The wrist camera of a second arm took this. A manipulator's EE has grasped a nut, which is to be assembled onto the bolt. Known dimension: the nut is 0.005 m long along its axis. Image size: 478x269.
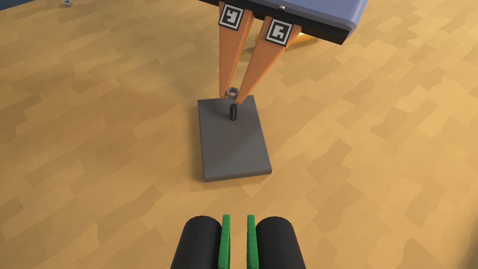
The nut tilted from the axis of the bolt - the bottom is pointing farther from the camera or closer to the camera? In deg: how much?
Unclear from this view: probably between 25.0° closer and 4.0° farther. I'd look again from closer, or from another side.
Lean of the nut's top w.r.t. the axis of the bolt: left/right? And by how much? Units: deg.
Can't tell exactly from this view: probably between 1.0° left and 28.0° right. I'd look again from closer, or from another side.
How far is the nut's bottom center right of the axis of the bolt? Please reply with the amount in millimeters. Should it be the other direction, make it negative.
-1
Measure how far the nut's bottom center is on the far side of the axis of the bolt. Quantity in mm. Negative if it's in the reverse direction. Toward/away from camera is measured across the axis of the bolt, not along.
11
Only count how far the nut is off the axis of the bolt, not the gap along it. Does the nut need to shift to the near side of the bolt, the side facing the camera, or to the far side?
near
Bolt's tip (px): (233, 105)
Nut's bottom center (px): (232, 95)
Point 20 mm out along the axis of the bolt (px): (233, 88)
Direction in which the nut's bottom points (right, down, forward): [-0.08, 0.56, 0.82]
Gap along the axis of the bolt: 0 mm
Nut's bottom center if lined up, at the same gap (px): (233, 105)
